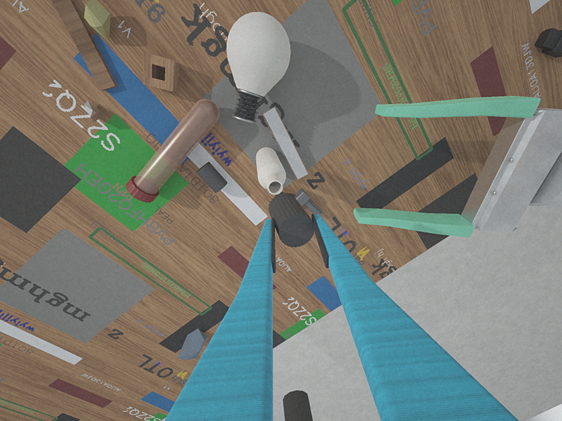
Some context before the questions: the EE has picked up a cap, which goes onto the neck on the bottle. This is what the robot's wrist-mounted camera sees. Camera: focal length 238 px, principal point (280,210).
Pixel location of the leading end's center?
(283,207)
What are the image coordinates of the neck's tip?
(275,187)
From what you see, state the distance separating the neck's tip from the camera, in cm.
18.7 cm
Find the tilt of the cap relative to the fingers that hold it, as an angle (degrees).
11°
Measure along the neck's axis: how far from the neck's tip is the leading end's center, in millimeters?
41 mm
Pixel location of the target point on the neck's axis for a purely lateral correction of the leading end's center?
(281,208)
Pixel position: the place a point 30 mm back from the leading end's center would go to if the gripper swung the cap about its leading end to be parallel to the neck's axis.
(290,231)
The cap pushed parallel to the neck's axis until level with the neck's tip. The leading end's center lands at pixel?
(276,186)
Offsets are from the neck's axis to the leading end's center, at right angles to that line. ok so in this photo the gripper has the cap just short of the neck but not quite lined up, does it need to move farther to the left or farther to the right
farther to the left
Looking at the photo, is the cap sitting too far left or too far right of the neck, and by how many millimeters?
Too far right, 1 mm
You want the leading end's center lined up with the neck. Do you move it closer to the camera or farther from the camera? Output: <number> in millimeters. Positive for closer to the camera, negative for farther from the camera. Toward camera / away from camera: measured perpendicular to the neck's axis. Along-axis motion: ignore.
0
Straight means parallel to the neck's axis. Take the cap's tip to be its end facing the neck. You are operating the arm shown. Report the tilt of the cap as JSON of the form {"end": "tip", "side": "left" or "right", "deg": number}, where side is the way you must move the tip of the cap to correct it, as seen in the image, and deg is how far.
{"end": "tip", "side": "right", "deg": 6}
